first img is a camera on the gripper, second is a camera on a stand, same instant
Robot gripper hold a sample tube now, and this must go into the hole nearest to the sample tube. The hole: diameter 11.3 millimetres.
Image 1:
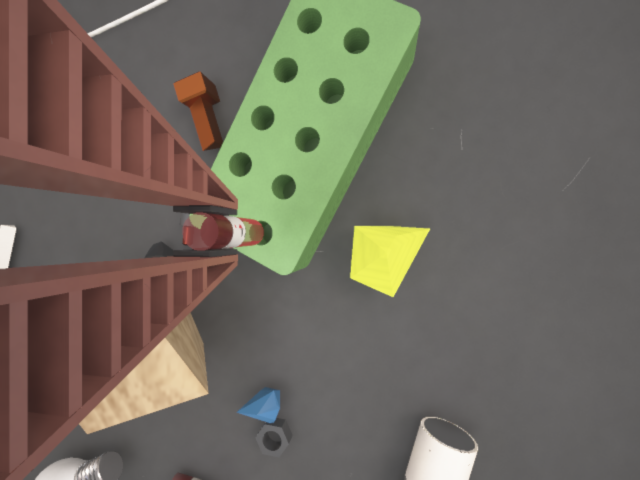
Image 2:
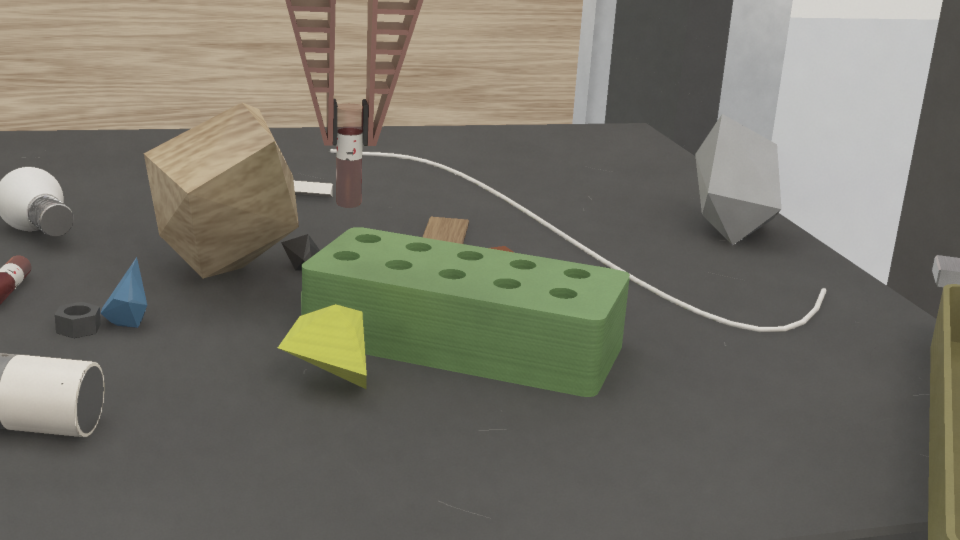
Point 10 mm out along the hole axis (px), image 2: [347, 233]
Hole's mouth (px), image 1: [260, 233]
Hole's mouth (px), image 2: [346, 255]
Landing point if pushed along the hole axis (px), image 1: [271, 233]
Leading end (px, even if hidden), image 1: [251, 232]
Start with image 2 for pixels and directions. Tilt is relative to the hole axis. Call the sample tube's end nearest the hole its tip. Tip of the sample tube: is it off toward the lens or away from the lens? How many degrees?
Away from the lens, 2°
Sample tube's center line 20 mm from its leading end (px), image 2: [349, 156]
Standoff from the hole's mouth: 2.5 cm
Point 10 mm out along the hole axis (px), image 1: [252, 232]
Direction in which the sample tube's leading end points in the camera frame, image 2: [-0.06, 0.91, 0.41]
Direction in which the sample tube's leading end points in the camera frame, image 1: [0.14, -0.02, 0.99]
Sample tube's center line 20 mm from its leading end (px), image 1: [230, 232]
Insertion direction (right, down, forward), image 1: [0.18, -0.01, 0.98]
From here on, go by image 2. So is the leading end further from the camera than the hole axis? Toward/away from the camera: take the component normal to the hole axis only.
No
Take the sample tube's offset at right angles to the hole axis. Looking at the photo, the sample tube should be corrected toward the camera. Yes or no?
No
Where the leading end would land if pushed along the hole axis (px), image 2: [347, 260]
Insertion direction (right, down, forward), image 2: [-0.06, 0.93, 0.37]
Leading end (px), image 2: [348, 203]
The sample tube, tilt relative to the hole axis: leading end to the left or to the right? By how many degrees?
0°
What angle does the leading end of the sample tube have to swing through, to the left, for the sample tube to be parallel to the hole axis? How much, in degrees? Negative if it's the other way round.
0
